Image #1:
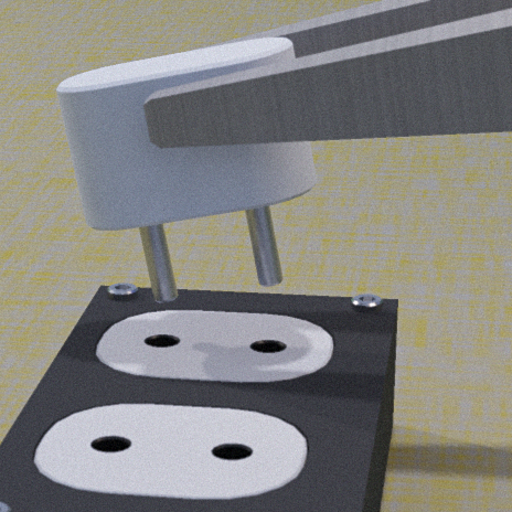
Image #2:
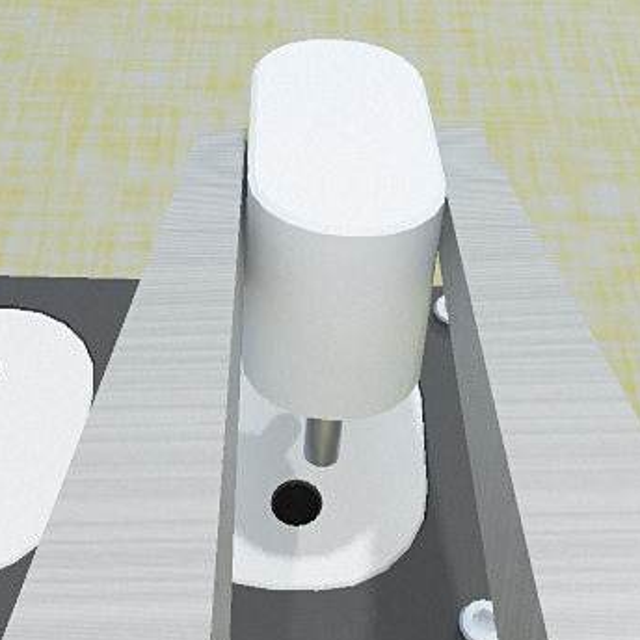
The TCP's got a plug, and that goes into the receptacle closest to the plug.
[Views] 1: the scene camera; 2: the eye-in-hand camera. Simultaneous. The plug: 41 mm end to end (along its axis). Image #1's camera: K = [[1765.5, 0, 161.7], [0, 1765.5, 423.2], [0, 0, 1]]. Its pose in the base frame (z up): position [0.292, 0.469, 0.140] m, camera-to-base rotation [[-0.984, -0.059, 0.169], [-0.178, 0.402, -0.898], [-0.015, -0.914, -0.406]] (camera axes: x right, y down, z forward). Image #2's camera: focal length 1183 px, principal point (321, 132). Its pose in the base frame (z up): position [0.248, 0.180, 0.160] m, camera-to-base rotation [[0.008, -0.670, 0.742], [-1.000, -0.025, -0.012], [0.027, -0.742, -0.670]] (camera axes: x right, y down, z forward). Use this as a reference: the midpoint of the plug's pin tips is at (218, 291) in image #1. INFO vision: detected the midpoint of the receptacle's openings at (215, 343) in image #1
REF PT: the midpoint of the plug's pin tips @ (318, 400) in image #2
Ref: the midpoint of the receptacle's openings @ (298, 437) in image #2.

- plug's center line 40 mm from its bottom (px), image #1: (173, 67)
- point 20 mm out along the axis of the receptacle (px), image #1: (214, 235)
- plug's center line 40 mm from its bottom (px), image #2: (342, 128)
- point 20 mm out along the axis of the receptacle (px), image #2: (300, 342)
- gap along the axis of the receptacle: 0.009 m
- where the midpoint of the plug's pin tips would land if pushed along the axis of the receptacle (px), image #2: (317, 439)
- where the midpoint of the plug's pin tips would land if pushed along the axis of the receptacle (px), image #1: (218, 338)
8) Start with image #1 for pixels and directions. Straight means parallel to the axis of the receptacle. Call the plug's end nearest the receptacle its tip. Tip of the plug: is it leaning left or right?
Right.
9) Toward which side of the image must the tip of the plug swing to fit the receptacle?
Left
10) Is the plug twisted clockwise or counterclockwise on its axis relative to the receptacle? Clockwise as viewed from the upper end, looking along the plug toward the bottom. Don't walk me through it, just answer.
counterclockwise
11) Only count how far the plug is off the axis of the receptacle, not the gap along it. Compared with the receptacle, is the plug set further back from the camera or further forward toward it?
Further back
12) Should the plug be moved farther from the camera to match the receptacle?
No
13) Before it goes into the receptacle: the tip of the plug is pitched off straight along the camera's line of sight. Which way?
Toward the lens
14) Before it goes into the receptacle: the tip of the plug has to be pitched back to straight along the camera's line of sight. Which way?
Away from the lens
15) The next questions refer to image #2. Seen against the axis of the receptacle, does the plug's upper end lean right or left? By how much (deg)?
right, 2°
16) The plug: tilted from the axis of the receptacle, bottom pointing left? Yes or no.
yes
